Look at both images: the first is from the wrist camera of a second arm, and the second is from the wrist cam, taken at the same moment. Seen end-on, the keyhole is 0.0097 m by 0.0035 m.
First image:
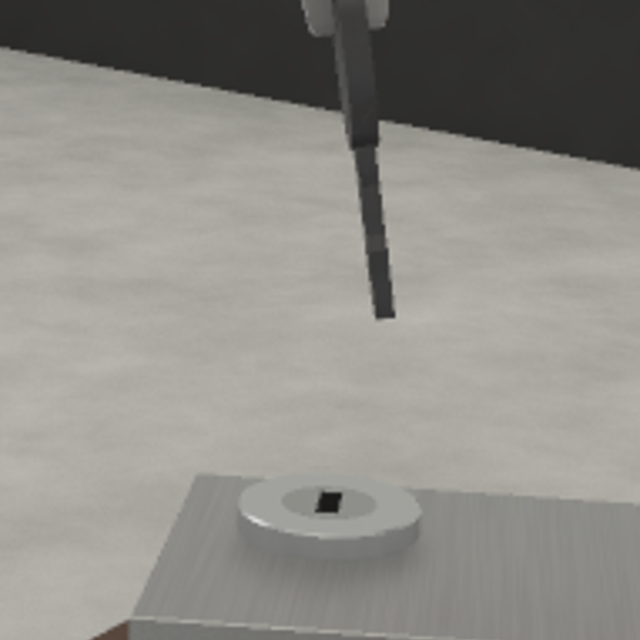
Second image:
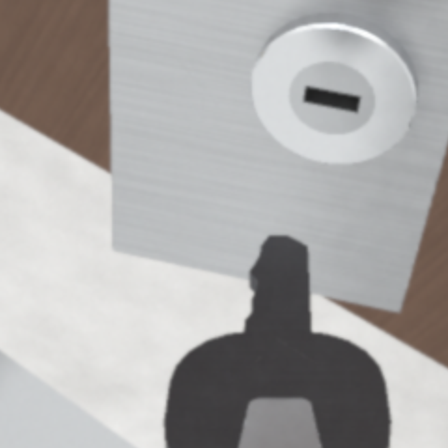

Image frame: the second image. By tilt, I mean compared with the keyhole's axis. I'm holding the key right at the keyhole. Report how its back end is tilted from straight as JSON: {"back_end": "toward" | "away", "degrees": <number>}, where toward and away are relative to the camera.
{"back_end": "toward", "degrees": 12}
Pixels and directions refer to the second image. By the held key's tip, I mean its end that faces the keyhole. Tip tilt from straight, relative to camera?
12° away from the camera.
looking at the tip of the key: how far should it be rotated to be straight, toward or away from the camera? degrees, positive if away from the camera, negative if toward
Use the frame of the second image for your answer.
-12°
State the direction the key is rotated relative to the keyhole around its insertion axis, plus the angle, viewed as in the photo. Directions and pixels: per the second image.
counterclockwise, 7°
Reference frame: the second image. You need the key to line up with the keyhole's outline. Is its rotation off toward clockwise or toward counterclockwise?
It's off toward counterclockwise.
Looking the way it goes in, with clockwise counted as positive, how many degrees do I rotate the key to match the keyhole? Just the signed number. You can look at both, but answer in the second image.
+7
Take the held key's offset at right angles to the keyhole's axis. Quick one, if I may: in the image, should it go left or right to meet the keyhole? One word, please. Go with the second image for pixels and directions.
right
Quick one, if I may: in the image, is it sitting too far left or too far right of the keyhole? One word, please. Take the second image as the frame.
left
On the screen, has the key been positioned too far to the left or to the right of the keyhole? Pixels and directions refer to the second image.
It has been positioned too far to the left.
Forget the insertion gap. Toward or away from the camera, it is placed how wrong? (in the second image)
Too far away from the camera
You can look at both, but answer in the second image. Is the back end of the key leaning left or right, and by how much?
Right, 9°
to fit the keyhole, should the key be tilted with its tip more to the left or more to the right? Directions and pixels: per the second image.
right
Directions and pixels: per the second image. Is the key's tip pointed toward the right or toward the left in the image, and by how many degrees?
Toward the left, 9°
